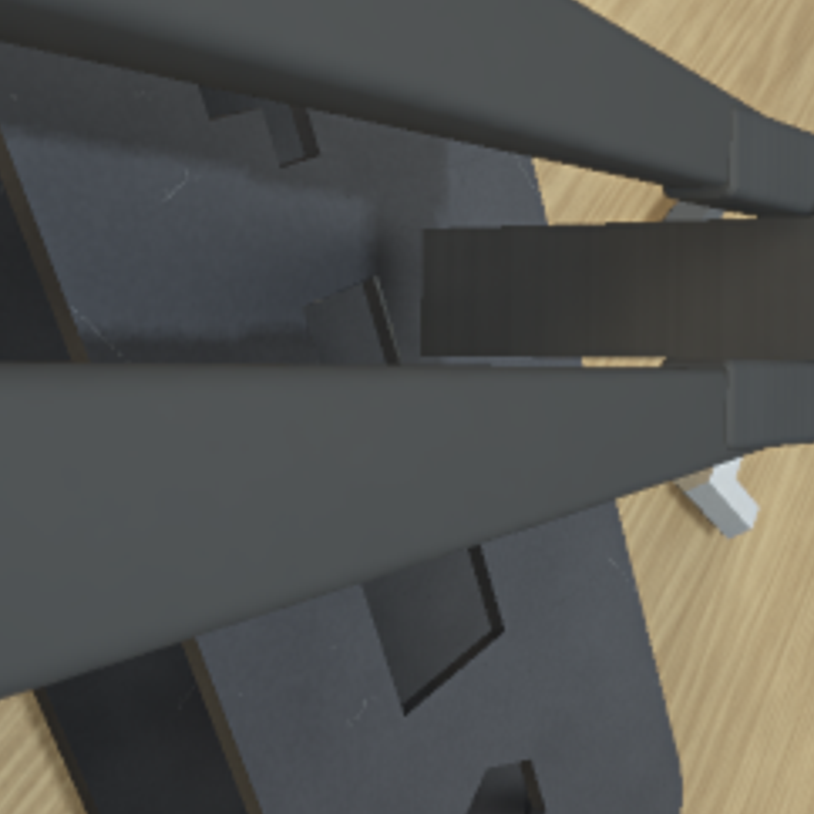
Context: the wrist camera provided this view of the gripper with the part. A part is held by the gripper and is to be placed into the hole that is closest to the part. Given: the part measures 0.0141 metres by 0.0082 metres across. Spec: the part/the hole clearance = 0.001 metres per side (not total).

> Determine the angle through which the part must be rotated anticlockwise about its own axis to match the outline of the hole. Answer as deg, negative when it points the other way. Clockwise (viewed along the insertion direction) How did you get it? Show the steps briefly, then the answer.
Across its tip, its midline runs from (447, 356) to (449, 232)
Matched to the hole, that would run from (464, 352) to (432, 234)
So it's rolled about 22° clockwise
Answer: +22

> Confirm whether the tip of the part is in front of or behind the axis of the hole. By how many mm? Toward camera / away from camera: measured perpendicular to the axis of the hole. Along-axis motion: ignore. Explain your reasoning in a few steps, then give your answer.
Tip at (448, 294), hole at (362, 361)
Gap along the axis ≈ 4.9 mm
Pushed straight in, it lands at (414, 294)
Its miss has a component of 53.1 px away from the viewer
Scale that way ≈ 6.89 px/mm
Offset = 53.1 / 6.89 = 7.7 mm
Answer: 7.7 mm behind

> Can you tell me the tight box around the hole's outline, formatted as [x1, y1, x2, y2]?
[304, 277, 415, 448]

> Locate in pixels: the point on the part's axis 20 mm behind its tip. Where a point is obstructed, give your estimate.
(595, 292)

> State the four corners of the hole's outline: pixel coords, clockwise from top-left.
(304, 308), (375, 277), (415, 410), (348, 448)
